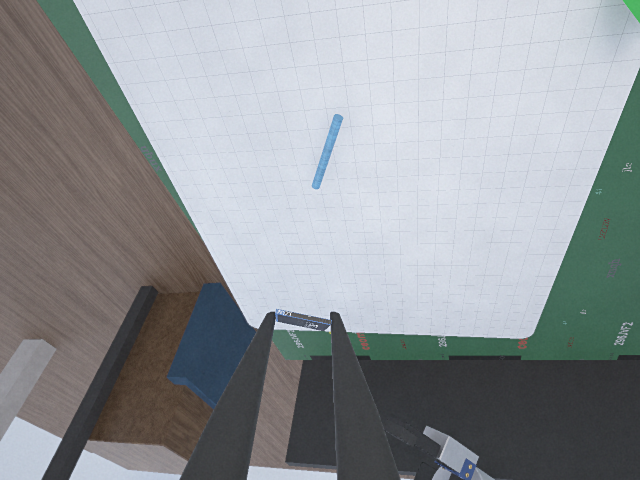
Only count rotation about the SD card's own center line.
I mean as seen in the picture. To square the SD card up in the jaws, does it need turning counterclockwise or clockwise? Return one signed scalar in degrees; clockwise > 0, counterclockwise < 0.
-11
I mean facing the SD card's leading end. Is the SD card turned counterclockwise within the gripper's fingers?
yes
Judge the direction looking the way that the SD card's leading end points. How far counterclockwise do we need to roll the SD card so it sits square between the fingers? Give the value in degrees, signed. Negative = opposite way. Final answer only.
11
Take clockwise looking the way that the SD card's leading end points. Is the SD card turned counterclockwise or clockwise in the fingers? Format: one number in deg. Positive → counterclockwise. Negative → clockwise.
-11
